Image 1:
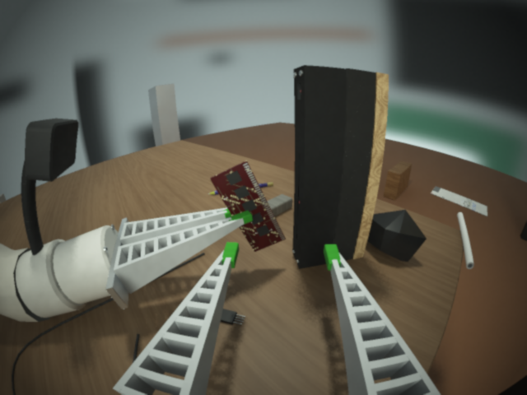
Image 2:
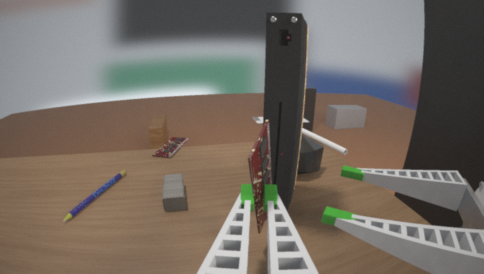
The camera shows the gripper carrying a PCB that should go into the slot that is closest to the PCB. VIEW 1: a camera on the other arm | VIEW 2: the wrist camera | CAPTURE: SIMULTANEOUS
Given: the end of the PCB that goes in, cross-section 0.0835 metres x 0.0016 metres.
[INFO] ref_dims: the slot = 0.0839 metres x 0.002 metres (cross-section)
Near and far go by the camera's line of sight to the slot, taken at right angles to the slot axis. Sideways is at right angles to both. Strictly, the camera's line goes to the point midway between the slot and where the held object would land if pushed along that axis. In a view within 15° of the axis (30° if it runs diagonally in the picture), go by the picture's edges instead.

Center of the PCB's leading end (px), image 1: (268, 203)
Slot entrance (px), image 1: (298, 200)
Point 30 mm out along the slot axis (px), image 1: (263, 204)
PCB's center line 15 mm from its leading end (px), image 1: (252, 210)
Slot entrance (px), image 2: (277, 153)
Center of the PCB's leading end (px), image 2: (270, 167)
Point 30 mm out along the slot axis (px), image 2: (268, 169)
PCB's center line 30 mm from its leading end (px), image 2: (256, 201)
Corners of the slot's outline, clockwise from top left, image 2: (279, 104), (281, 104), (274, 195), (272, 194)
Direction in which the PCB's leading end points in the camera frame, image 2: [0.36, -0.63, 0.69]
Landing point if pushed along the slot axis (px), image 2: (277, 153)
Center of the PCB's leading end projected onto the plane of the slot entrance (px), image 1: (298, 200)
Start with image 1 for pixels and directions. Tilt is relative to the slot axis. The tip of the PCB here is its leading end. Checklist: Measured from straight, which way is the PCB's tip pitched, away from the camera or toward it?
The tip is pitched 13° toward the camera.
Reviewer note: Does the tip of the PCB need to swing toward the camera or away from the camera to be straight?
The tip needs to swing 13° away from the camera.
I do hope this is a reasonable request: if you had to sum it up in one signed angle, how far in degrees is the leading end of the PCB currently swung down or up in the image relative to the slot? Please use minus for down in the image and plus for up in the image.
+18°
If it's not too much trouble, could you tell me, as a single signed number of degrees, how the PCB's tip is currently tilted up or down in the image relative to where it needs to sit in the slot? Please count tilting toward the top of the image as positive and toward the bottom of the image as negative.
+18°
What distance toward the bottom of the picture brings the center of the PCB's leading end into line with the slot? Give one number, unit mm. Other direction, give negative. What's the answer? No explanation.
0.1
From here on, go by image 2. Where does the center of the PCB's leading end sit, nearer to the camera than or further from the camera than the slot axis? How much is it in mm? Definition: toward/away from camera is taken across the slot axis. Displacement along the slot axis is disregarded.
Nearer, 0.1 mm
